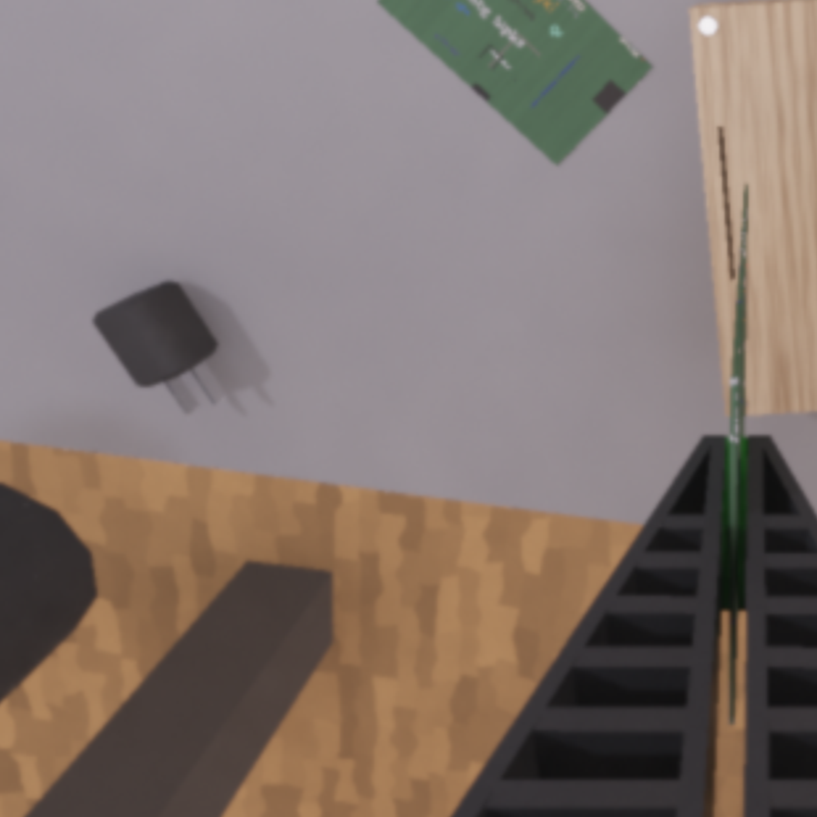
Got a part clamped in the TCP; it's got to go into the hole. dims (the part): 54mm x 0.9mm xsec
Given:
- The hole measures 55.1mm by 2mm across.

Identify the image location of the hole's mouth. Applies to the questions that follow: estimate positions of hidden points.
[726, 205]

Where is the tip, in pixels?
[745, 294]

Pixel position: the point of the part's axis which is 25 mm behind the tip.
[742, 343]

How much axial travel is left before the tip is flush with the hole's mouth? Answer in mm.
Can't tell exactly from this far: about 81 to 108 mm. A closer look would settle it.

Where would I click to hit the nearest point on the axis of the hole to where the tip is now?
[711, 310]

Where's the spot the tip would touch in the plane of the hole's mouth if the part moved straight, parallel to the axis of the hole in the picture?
[749, 193]

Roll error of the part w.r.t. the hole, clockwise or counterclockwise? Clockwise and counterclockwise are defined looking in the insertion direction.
clockwise

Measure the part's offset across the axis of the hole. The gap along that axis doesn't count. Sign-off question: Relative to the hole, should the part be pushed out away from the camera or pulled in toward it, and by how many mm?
Out away from the camera, 4.8 mm

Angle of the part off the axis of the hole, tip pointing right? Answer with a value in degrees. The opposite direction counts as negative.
0.0

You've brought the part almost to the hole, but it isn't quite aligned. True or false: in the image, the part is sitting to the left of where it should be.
False
